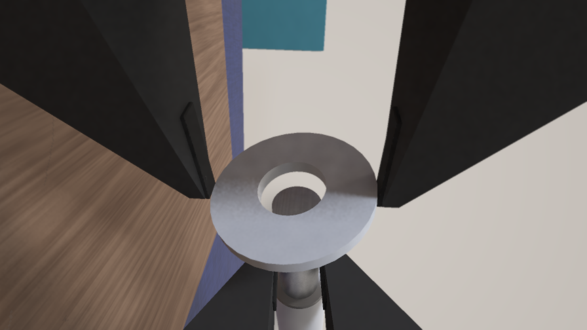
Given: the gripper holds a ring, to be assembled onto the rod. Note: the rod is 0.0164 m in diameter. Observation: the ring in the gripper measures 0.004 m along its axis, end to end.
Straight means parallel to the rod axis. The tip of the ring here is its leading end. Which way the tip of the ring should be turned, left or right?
It should be turned to the left.

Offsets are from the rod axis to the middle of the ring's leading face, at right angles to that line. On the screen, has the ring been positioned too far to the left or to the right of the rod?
It has been positioned too far to the left.

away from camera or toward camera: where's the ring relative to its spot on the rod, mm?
toward camera, 9 mm

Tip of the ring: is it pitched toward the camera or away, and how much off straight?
Away, 2°

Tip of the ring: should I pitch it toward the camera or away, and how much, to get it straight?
Toward, 2°
